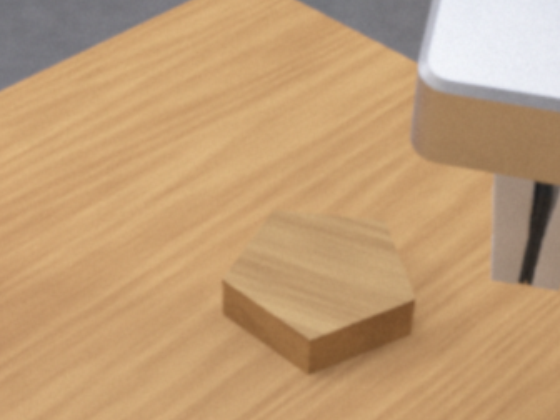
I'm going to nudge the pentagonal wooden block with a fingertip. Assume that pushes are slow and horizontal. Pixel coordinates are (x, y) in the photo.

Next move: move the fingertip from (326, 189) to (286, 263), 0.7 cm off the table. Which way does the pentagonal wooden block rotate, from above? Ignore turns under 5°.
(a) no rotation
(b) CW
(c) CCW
c
